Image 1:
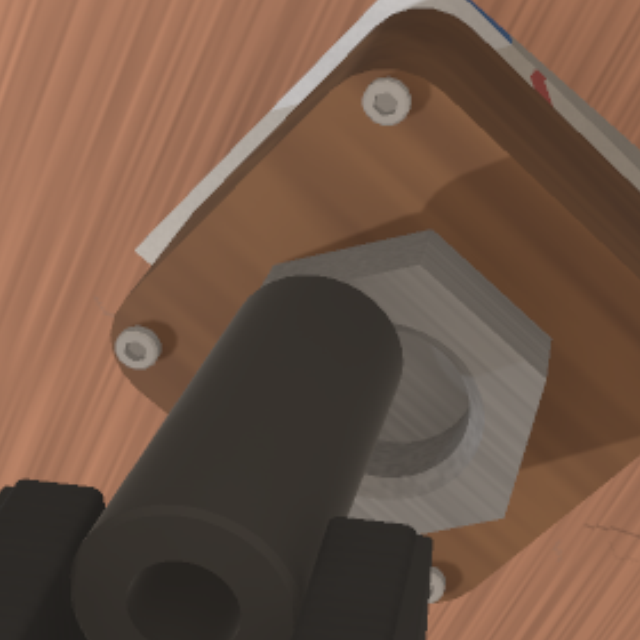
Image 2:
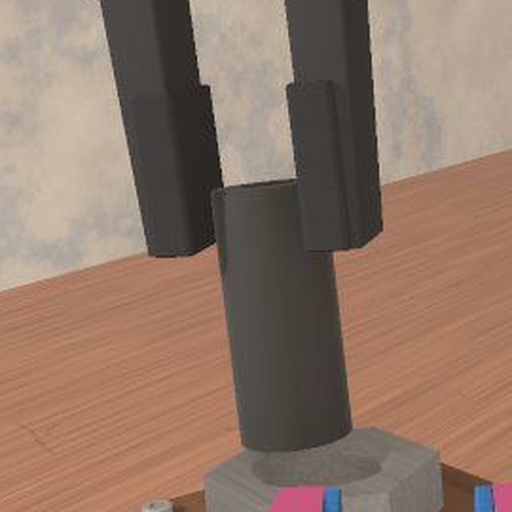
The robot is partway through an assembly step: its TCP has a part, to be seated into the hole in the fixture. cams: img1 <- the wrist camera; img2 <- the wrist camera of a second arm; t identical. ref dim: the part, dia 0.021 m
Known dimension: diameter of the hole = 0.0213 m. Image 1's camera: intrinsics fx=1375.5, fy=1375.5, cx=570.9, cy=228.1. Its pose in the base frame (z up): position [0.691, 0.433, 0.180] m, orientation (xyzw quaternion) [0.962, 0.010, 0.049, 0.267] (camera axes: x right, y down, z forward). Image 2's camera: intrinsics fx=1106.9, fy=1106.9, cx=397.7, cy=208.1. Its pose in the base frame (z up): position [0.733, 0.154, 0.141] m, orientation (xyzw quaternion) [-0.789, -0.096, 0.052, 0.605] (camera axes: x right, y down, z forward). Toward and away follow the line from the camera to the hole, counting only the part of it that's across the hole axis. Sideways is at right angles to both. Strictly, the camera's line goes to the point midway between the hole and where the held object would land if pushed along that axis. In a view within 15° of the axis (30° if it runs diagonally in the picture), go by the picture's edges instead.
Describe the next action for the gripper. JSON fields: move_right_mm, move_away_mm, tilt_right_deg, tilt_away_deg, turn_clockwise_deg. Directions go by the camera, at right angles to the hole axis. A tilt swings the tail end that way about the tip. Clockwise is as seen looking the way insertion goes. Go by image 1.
{"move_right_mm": 9.9, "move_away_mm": 6.0, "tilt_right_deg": 2, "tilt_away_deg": 0, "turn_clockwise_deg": 0}
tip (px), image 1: (316, 354)
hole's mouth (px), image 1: (381, 413)
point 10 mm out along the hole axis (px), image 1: (366, 457)
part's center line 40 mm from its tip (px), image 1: (209, 560)
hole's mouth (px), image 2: (322, 462)
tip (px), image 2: (296, 433)
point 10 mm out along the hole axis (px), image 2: (317, 408)
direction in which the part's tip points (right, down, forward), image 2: [0.11, 0.99, 0.10]
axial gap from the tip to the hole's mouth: 0.0024 m
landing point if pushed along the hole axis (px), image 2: (298, 446)
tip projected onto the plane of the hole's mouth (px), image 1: (320, 345)
